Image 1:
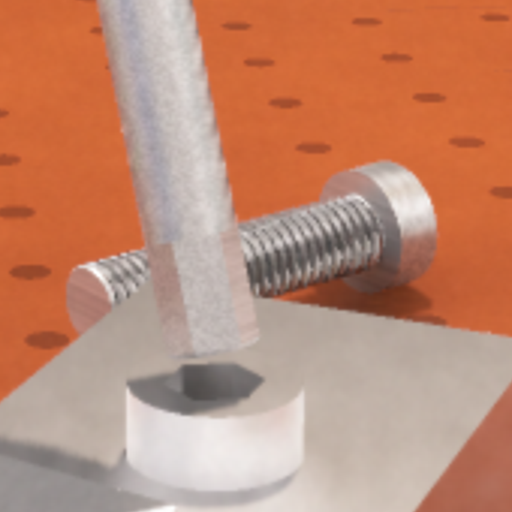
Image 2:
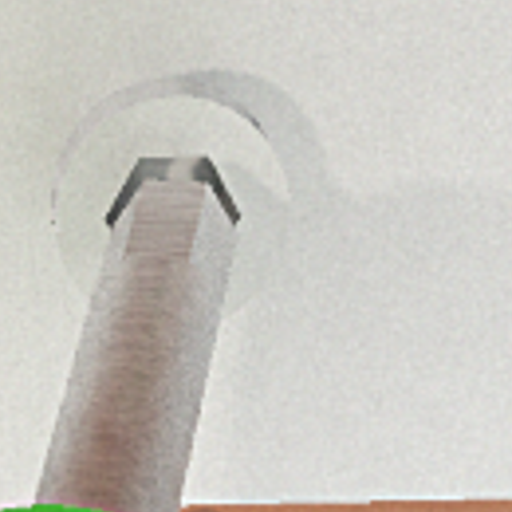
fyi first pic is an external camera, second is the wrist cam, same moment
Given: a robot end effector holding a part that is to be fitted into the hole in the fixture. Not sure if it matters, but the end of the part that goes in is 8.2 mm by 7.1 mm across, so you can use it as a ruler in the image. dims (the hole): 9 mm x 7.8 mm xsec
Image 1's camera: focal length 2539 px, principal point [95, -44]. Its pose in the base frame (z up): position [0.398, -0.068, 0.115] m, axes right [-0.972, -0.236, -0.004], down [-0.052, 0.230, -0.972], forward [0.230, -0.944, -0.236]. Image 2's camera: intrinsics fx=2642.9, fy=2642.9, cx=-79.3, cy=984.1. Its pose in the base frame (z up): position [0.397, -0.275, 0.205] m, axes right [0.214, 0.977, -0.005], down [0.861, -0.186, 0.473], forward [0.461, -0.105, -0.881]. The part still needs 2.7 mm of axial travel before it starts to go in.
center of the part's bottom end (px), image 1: [214, 351]
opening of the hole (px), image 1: [214, 381]
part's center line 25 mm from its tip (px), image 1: [157, 65]
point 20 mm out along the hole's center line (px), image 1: [216, 159]
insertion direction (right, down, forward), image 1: [0.00, 0.97, 0.24]
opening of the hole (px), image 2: [172, 217]
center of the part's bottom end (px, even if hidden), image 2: [176, 227]
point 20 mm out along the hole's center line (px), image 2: [199, 291]
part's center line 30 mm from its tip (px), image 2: [107, 499]
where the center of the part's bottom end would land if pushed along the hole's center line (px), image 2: [172, 218]
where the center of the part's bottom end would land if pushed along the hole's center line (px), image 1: [214, 381]
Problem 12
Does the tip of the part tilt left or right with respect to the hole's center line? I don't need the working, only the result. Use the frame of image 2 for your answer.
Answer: right
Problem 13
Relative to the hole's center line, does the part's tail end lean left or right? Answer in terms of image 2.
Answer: left
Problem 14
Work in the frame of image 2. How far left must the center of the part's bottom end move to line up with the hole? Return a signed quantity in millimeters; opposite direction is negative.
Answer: 0.0
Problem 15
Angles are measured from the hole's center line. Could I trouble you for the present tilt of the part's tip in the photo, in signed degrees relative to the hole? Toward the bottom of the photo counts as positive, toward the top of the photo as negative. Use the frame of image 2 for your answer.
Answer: -18°
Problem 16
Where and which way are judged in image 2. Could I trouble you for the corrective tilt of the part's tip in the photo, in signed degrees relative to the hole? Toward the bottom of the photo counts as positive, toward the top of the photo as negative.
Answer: +18°
